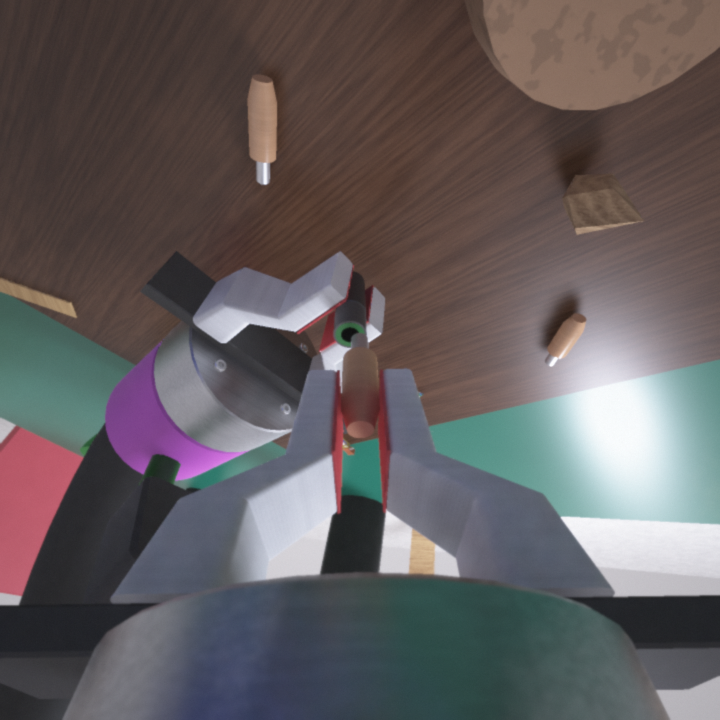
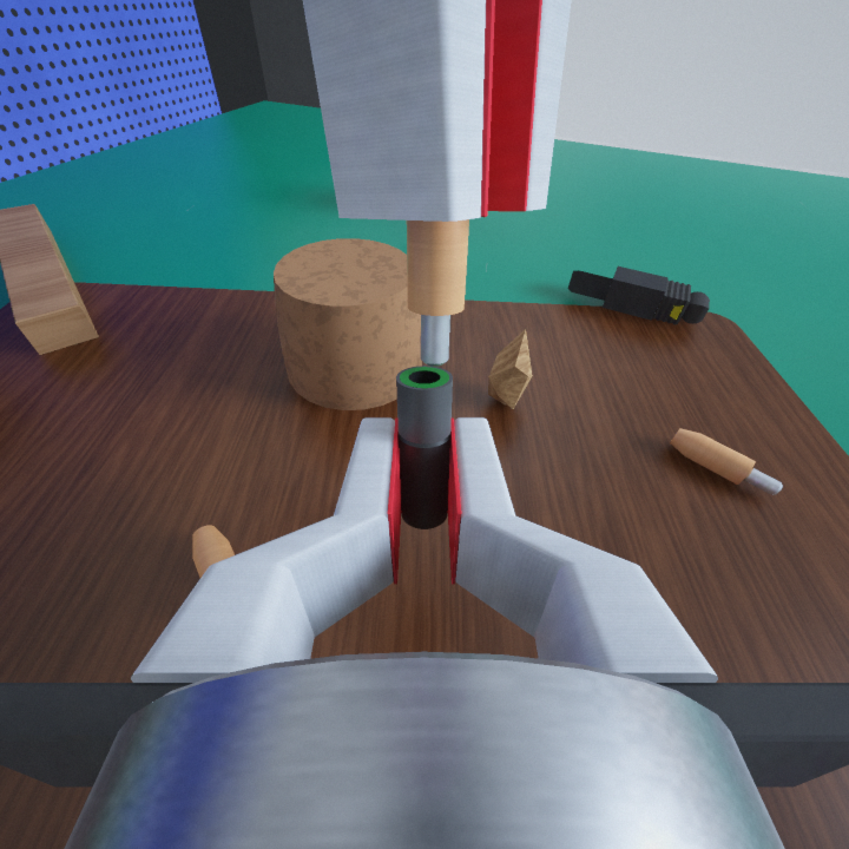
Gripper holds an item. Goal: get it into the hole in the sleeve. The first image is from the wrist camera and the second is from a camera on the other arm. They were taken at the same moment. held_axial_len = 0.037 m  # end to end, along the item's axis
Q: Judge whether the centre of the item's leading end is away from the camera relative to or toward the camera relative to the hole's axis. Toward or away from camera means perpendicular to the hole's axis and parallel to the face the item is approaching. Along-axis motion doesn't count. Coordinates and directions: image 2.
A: Away
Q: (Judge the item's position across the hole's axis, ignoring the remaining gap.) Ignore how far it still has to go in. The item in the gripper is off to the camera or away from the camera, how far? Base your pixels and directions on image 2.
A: Away from the camera, 3 mm.
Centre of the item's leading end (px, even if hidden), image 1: (359, 338)
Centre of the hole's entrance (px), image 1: (350, 334)
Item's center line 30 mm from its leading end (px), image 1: (360, 407)
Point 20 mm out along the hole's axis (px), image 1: (349, 375)
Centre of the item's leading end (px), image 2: (434, 362)
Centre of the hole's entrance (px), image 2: (424, 377)
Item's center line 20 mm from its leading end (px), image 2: (437, 255)
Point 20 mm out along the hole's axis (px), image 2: (424, 270)
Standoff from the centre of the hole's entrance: 2 mm
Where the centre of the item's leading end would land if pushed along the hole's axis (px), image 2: (434, 371)
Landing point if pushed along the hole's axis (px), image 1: (359, 334)
